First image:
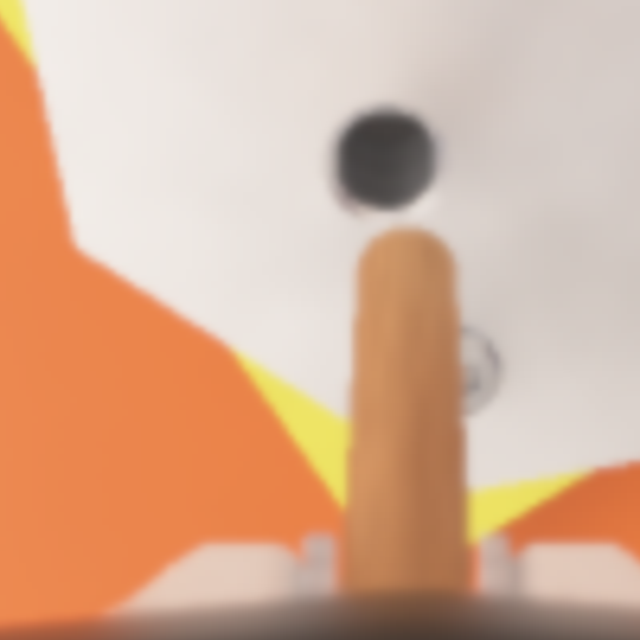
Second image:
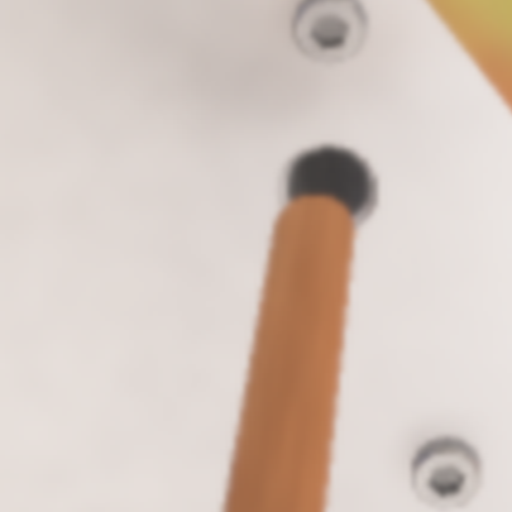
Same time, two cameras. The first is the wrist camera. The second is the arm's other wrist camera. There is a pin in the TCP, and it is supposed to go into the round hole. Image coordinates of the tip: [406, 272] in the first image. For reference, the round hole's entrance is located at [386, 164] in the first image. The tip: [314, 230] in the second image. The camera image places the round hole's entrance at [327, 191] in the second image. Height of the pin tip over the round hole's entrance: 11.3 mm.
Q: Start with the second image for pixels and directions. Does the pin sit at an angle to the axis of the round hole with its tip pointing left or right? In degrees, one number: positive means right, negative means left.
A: 0

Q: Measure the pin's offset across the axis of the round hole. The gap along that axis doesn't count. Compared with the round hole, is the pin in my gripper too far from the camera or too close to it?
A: It's too close to the camera.

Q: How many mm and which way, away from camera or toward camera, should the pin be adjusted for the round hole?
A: 3.1 mm away from the camera.

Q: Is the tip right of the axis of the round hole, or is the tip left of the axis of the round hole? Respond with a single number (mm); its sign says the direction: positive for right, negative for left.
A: -0.6

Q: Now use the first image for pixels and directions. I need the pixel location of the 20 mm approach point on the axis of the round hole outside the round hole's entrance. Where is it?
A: [384, 274]

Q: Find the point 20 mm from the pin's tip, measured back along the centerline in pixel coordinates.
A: [406, 403]

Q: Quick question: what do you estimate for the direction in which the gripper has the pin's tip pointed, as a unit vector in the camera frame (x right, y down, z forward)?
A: [-0.02, -0.21, 0.98]

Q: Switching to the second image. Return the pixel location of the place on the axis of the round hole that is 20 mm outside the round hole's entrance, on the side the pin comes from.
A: [307, 339]

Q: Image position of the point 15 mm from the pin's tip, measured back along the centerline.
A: [297, 350]

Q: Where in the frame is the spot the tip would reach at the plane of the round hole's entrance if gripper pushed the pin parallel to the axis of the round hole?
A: [325, 152]

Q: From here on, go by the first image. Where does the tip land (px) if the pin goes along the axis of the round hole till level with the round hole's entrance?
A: [406, 210]
